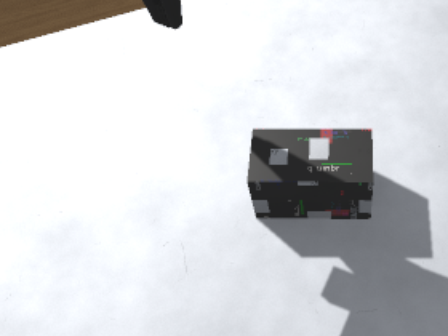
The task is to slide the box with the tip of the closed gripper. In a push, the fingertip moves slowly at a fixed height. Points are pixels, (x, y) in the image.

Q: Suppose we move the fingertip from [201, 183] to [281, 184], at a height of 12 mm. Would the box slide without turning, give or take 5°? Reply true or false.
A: true
